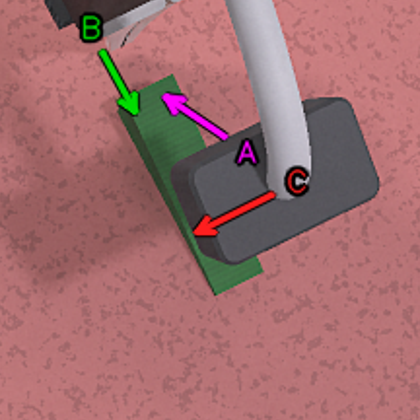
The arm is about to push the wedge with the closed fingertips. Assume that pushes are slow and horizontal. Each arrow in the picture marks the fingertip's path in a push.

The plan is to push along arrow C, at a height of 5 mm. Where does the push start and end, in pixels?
From (272, 194) to (197, 232)

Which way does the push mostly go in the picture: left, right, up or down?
left

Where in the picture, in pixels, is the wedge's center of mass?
(179, 164)

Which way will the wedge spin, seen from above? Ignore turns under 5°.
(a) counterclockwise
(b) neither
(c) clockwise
c
